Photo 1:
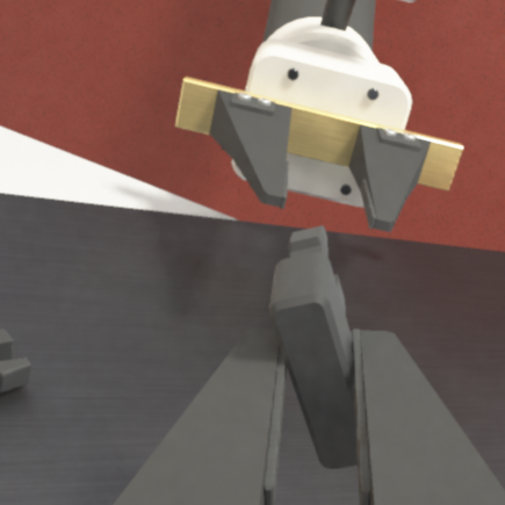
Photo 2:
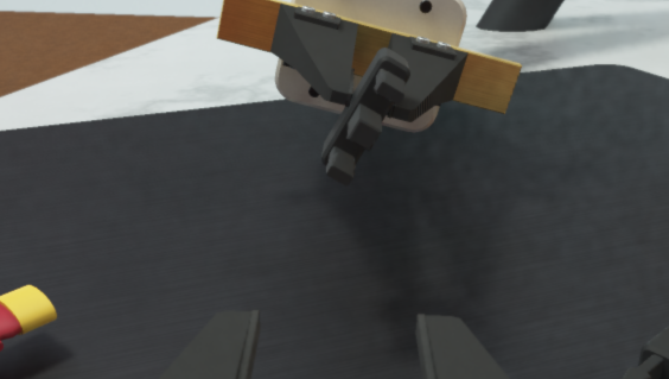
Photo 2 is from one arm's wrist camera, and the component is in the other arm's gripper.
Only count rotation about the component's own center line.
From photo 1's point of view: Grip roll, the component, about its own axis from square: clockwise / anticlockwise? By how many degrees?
16° anticlockwise
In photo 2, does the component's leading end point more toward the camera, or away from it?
Toward
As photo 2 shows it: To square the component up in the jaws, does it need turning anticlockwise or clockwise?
Anticlockwise
